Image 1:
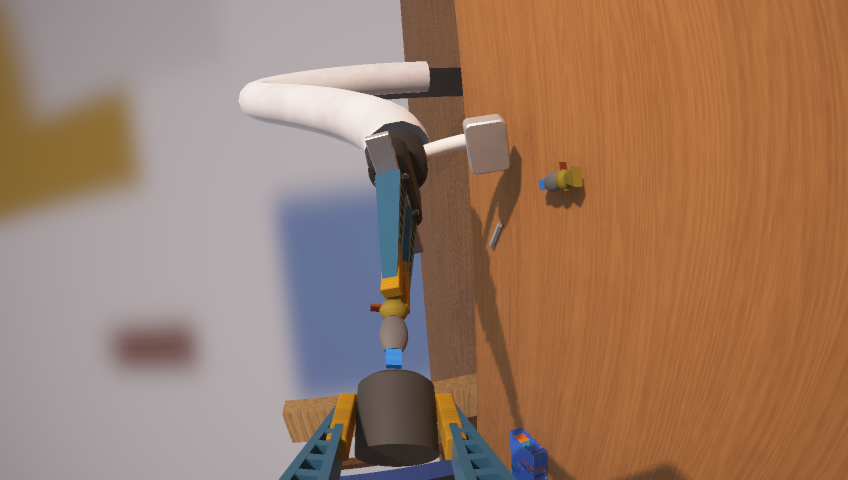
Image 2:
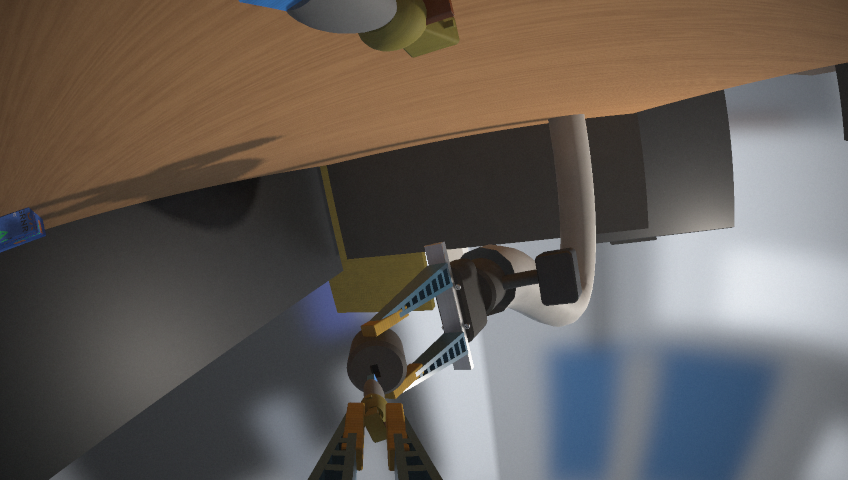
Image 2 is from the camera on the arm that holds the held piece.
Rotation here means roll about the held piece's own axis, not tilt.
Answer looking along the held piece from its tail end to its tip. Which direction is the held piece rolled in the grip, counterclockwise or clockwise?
Counterclockwise

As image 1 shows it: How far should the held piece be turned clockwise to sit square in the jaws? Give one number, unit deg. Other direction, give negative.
-22
